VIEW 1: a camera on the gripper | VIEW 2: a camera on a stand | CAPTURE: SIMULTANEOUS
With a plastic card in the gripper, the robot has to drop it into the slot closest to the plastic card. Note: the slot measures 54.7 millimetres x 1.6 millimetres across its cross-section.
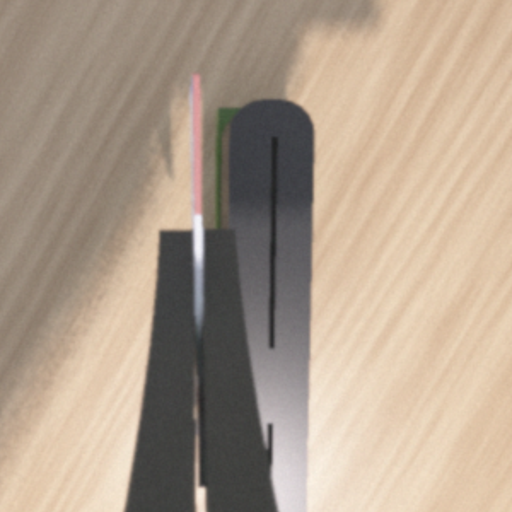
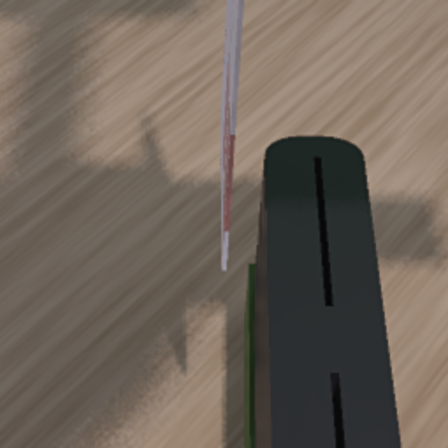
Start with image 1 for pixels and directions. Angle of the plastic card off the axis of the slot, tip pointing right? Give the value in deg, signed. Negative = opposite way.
0
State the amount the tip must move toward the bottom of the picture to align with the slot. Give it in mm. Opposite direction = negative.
10.2
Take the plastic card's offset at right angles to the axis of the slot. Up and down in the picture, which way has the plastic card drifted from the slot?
Up
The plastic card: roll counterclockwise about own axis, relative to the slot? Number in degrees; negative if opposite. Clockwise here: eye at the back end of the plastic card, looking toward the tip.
1
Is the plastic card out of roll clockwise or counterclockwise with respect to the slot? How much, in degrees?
1° counterclockwise
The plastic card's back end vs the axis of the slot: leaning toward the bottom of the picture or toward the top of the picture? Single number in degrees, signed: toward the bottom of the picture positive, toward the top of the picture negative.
4
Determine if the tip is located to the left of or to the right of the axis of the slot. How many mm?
20.4 mm left
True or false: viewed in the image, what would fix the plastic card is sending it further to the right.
True
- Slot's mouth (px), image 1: [273, 244]
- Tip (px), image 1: [193, 204]
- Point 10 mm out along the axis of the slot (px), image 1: [278, 248]
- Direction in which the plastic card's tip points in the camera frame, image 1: [-0.03, -0.18, 0.98]
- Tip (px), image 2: [223, 188]
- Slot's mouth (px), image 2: [322, 226]
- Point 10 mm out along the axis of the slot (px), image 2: [327, 184]
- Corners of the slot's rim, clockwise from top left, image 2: [313, 158], [321, 158], [333, 304], [324, 304]
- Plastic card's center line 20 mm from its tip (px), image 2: [227, 108]
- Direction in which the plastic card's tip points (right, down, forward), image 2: [0.07, 0.69, 0.72]
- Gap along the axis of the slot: 2.2 mm
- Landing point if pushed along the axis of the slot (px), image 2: [222, 197]
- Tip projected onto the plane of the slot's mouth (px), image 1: [193, 204]
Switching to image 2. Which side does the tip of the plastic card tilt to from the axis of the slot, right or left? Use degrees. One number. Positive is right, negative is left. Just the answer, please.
0
